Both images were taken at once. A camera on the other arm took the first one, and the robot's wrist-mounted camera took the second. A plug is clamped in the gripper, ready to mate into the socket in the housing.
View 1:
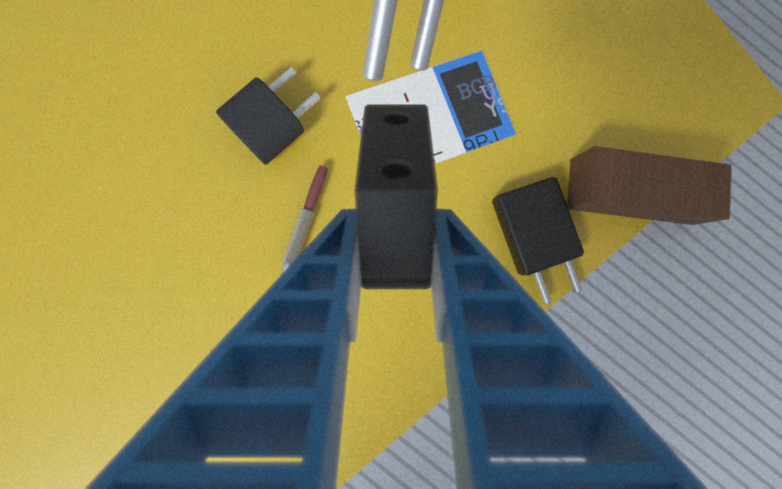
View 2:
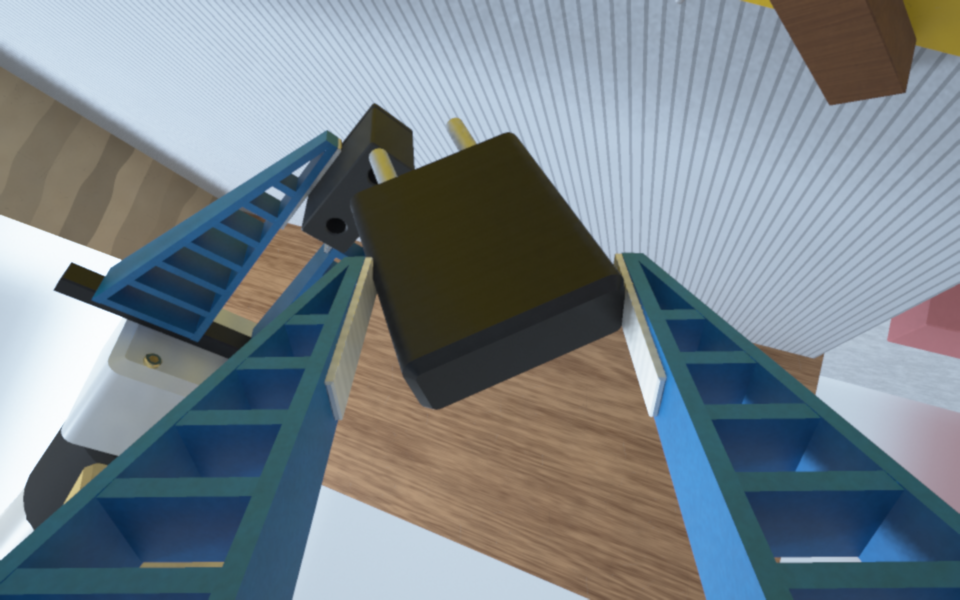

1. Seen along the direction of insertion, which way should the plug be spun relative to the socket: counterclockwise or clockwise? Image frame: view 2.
It should be spun counterclockwise.
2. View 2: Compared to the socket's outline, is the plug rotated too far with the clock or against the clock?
with
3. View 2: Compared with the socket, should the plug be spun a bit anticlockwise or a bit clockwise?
anticlockwise
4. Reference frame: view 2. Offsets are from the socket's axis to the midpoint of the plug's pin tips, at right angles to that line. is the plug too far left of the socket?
no
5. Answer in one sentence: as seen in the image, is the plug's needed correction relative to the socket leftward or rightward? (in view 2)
Its needed correction is leftward.
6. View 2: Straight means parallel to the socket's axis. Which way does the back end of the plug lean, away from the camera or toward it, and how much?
Away from the camera, 2 degrees.
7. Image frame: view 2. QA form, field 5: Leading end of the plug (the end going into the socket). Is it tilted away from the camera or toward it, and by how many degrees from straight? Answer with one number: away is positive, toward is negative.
-2°
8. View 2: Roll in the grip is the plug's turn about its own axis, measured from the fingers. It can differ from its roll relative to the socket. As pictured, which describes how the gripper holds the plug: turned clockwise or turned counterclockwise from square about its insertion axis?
It's held turned counterclockwise from square.
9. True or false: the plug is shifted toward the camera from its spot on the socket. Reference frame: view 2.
True
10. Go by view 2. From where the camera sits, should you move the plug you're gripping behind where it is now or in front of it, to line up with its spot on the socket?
Behind
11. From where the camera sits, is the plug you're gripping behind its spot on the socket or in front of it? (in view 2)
In front
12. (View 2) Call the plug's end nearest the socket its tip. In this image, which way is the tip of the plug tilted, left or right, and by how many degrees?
Left, 13 degrees
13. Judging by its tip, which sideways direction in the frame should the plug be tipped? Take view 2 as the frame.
Right
